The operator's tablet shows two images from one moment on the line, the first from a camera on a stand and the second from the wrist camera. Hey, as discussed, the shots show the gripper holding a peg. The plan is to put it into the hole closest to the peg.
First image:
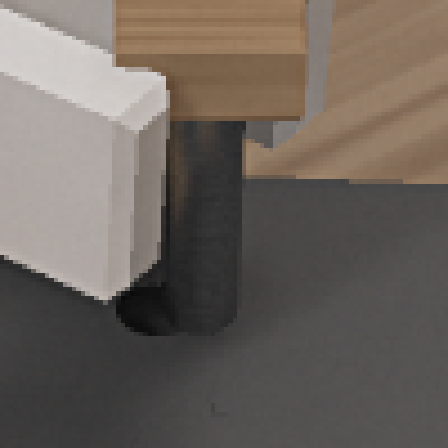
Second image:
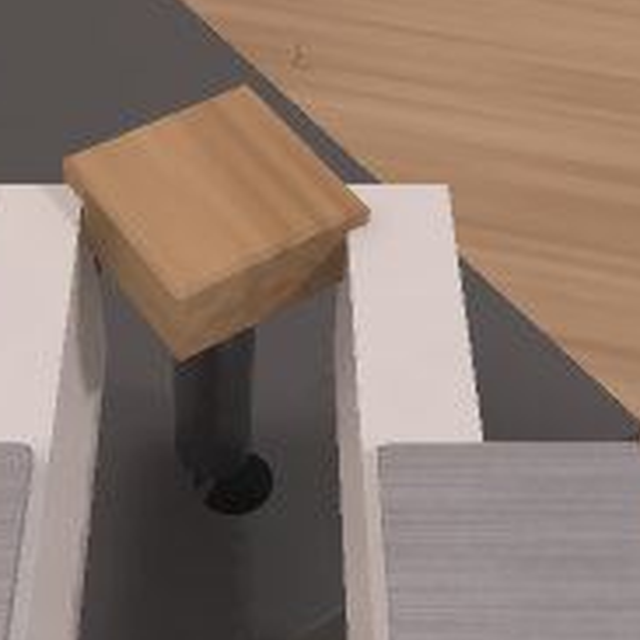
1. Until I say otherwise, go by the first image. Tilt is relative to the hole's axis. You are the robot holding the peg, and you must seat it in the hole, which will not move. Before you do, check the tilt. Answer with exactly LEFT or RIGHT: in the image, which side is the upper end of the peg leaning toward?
LEFT

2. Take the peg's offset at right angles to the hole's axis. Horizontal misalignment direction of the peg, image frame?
right
